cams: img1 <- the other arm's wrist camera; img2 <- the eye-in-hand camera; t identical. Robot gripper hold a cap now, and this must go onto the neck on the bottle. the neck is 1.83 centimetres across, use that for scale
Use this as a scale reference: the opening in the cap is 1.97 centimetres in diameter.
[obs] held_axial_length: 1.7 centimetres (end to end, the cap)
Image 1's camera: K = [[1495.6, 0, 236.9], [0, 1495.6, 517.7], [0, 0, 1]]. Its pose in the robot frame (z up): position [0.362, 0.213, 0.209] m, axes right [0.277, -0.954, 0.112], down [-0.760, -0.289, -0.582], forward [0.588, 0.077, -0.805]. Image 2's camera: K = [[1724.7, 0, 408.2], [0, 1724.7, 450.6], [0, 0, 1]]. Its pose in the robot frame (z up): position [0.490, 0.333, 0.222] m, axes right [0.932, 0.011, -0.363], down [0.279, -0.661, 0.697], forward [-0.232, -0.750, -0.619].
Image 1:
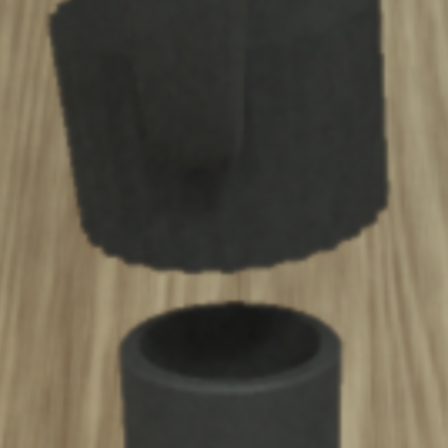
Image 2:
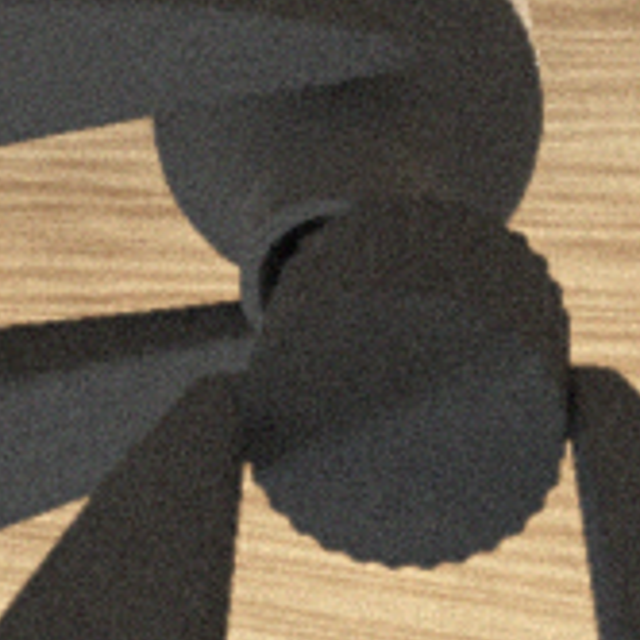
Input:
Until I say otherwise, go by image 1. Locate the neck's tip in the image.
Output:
(230, 341)
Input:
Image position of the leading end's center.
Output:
(234, 205)
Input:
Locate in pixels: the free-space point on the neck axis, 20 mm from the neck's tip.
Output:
(224, 94)
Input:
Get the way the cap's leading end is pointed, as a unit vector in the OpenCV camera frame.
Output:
[0.10, 0.81, 0.57]
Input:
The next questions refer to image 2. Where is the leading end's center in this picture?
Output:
(419, 333)
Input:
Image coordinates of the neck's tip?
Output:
(341, 288)
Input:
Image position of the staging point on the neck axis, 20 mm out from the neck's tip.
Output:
(336, 414)
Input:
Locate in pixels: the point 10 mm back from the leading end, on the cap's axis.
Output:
(408, 392)
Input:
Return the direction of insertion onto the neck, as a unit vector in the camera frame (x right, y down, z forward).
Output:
[-0.01, -0.58, 0.82]
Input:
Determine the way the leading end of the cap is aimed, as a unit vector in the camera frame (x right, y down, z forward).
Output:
[0.09, -0.53, 0.84]
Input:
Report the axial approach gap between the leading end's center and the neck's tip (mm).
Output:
9.2 mm
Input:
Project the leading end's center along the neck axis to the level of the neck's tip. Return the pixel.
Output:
(418, 279)
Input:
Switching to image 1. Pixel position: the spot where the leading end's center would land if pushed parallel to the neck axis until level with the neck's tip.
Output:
(236, 309)
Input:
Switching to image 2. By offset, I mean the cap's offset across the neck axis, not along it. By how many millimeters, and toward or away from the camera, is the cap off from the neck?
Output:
1.0 mm toward the camera.
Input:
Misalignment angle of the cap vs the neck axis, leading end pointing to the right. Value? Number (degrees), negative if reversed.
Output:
6
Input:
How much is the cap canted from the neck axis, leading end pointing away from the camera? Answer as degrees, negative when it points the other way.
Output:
3
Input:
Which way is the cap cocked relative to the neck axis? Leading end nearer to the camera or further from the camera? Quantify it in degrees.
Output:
Further, 3°
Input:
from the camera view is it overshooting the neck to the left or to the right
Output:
to the right
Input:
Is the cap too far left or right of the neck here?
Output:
right
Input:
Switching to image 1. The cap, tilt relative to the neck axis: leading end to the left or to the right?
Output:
Right
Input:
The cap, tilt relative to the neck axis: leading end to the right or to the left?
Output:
Right
